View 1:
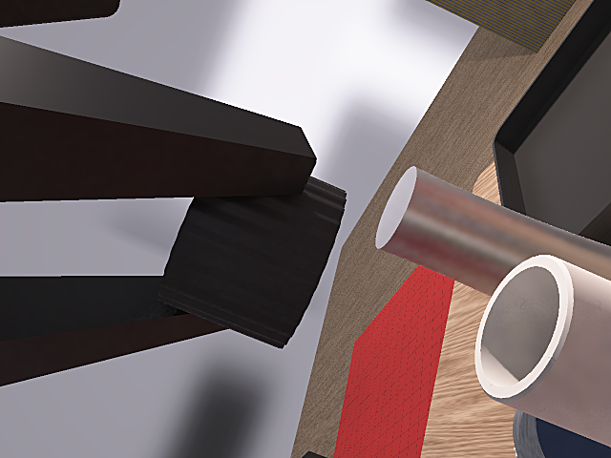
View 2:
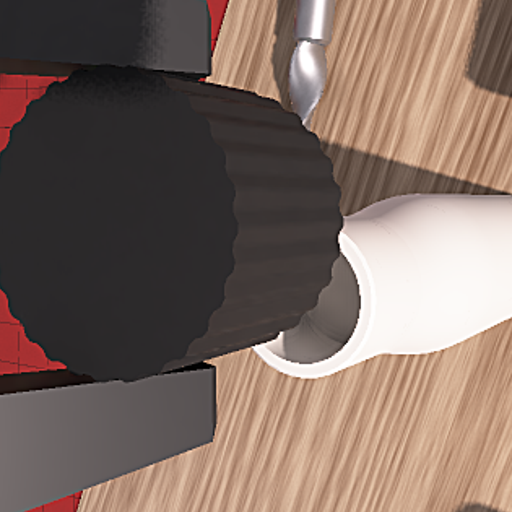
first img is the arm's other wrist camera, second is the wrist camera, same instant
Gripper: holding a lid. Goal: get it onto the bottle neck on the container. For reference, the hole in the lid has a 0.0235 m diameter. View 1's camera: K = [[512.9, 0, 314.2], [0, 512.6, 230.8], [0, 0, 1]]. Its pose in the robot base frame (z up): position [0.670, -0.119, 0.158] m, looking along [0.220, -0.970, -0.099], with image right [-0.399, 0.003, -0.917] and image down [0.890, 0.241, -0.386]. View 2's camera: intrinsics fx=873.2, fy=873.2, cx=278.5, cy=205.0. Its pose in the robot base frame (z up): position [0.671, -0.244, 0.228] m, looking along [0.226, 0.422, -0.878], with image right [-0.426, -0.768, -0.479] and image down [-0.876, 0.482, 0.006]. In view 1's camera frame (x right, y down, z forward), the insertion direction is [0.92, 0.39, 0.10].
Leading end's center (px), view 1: [311, 268]
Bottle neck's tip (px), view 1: [516, 324]
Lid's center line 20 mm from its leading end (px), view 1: [197, 221]
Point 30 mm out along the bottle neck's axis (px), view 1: [328, 246]
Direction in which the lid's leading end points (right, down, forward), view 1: [0.92, 0.39, 0.10]
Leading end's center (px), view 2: [225, 218]
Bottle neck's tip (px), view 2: [300, 298]
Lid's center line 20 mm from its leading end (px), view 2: [104, 223]
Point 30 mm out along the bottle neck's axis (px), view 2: [175, 325]
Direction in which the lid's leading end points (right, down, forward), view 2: [0.48, -0.01, 0.88]
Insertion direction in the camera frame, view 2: [0.48, -0.01, 0.88]
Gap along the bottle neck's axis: 29 mm
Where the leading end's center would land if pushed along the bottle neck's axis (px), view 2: [340, 214]
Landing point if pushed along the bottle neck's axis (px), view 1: [470, 333]
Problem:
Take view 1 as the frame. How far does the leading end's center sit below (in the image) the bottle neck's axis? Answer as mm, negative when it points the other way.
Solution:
4
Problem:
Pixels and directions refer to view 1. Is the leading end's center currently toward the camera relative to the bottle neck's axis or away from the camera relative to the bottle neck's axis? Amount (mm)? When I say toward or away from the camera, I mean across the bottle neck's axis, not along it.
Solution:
Away, 13 mm
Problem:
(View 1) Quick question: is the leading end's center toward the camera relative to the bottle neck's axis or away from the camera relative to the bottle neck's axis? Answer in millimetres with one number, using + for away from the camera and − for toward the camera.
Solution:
13
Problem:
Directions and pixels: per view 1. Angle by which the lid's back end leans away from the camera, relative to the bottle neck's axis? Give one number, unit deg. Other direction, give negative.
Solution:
0.0
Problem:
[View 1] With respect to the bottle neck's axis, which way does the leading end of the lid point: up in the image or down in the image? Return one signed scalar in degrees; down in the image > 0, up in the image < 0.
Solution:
0.0
